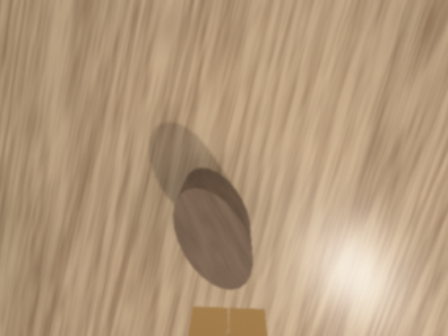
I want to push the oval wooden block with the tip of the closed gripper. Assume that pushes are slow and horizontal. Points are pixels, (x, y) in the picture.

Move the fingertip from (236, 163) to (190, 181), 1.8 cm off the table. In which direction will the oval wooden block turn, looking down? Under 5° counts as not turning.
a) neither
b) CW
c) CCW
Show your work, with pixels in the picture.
In the picture, it goes mostly left.
The center of mass is at (215, 225).
The push's line passes above the center of mass.
Pushing left, above the center of mass, turns it counterclockwise.
Answer: c
